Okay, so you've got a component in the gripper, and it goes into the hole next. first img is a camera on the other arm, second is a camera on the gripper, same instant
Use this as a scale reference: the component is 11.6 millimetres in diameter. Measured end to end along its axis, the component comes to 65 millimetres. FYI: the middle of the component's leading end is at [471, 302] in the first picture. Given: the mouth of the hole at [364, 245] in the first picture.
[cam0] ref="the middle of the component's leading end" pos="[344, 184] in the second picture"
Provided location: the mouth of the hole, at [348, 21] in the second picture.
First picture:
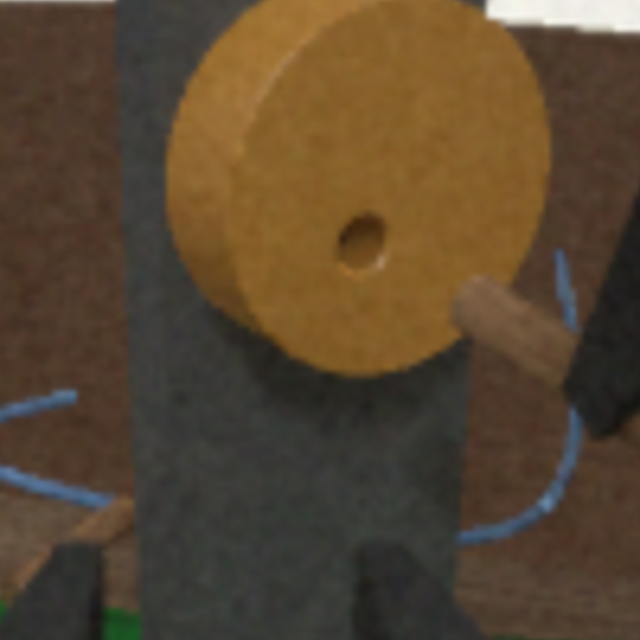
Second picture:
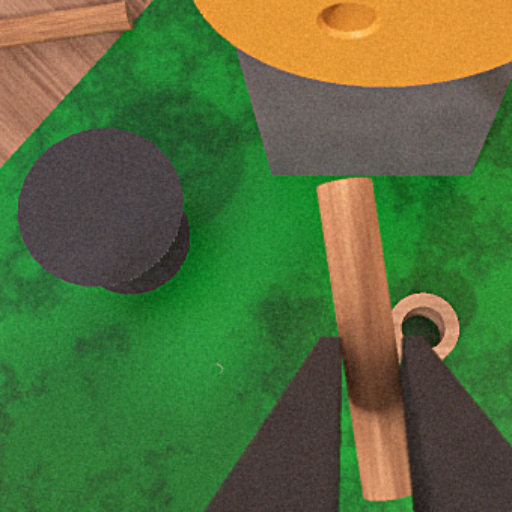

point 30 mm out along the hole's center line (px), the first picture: [453, 290]
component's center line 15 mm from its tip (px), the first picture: [529, 339]
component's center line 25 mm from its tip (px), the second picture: [362, 303]
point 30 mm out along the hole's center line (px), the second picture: [348, 153]
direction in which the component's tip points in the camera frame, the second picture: [-0.15, -0.99, -0.01]
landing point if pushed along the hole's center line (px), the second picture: [344, 21]
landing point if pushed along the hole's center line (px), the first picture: [360, 246]
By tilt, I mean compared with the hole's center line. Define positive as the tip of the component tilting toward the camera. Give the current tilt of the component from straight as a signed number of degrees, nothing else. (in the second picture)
10
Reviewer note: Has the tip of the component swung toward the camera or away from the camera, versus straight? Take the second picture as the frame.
The tip has swung 10° toward the camera.
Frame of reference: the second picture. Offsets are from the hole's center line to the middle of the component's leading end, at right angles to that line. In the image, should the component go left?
No
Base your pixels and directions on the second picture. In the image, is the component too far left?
Yes
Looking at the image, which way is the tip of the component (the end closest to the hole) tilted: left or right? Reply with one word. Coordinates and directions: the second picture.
left
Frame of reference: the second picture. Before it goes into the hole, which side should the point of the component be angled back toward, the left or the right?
It should be angled back toward the right.
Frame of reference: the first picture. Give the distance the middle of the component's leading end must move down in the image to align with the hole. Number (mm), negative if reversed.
-0.5
